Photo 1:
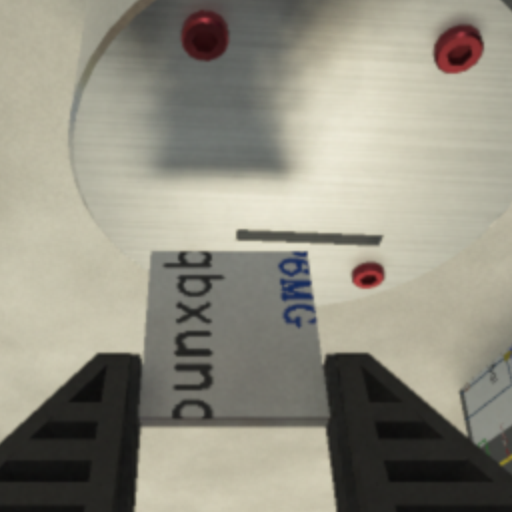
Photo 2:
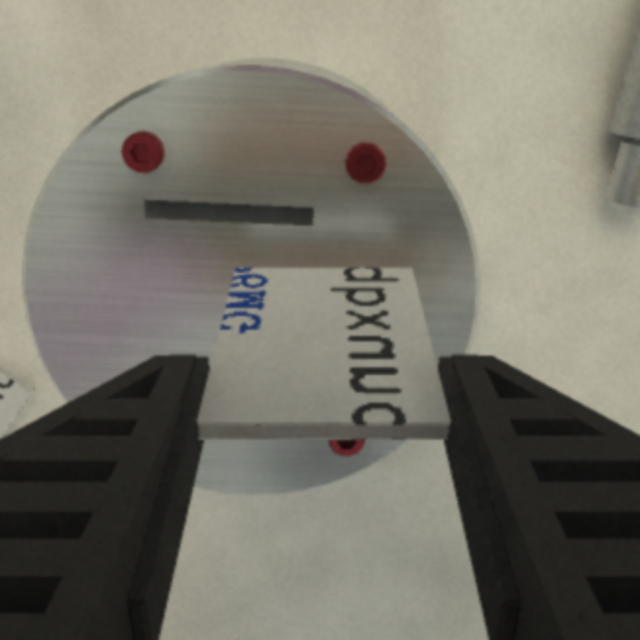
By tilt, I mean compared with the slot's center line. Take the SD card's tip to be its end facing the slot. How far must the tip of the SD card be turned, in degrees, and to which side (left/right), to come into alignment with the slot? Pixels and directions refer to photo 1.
2 degrees, right
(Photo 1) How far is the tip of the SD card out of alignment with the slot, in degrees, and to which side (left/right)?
2 degrees, left
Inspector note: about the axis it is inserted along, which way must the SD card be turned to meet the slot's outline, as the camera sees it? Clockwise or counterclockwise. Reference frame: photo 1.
clockwise
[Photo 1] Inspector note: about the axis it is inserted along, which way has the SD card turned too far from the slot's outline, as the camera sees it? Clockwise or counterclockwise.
counterclockwise
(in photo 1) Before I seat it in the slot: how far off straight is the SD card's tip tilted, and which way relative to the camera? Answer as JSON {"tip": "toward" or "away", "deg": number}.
{"tip": "away", "deg": 9}
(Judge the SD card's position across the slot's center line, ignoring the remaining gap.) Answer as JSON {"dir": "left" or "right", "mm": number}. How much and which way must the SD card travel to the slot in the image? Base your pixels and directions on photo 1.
{"dir": "right", "mm": 13.0}
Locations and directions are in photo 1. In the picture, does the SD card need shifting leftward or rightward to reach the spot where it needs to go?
It needs shifting rightward.
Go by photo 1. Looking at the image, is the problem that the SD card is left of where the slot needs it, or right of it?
It's left of it.
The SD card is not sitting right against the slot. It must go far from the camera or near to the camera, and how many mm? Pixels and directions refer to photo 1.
Far from the camera, by 7.8 mm.
